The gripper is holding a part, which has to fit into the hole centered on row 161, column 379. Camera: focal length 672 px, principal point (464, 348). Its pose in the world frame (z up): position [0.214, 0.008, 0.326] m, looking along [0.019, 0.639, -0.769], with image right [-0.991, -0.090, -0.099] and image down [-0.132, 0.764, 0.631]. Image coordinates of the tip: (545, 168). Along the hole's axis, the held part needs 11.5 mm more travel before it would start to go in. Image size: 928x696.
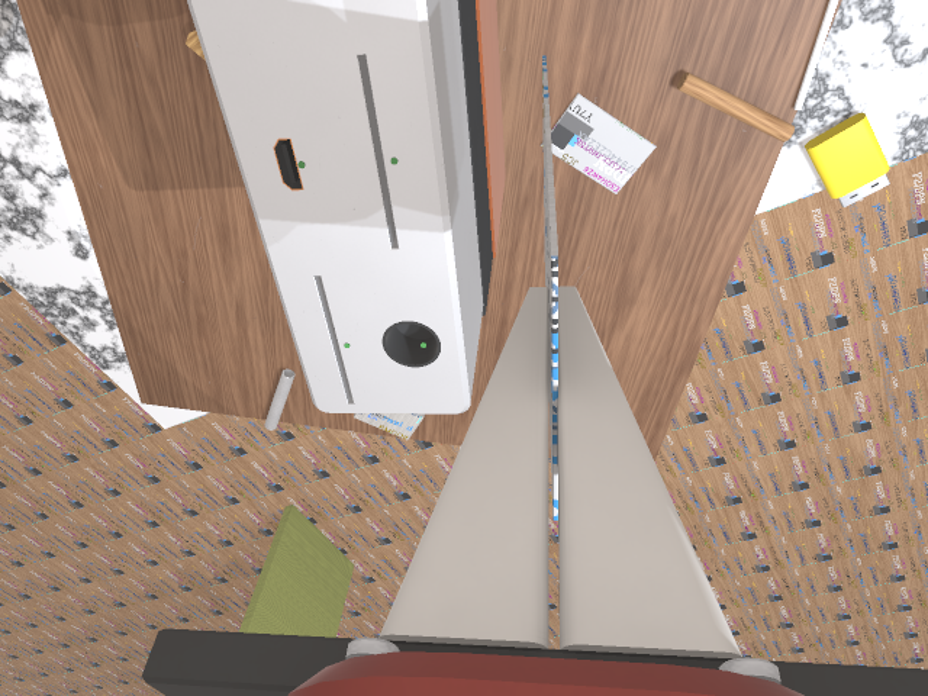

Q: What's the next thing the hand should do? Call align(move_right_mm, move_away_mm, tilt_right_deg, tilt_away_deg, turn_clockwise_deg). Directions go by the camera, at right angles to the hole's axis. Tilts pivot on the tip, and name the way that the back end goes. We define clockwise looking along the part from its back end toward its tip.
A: align(-42.2, 15.3, -1, 0, 0)

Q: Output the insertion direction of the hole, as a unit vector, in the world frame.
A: [0.00, 0.00, -1.00]

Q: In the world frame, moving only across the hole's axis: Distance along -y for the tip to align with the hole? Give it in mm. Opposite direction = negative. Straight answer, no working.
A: -9.1

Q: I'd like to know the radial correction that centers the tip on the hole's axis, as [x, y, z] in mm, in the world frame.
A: [44.0, 9.1, 0.0]

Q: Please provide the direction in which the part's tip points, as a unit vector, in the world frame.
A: [0.02, 0.00, -1.00]
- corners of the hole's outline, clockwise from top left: (357, 56), (365, 55), (398, 248), (391, 248)
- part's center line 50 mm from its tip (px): (549, 279)
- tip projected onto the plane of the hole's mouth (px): (545, 149)
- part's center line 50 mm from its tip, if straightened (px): (543, 279)
